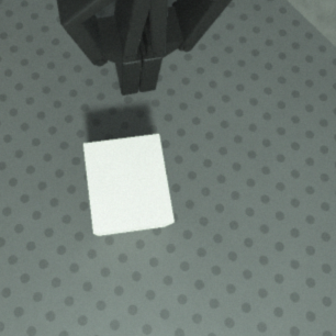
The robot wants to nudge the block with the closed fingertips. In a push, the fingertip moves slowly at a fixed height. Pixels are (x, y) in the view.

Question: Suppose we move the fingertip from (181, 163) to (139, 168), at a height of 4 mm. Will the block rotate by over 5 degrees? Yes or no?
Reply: Yes
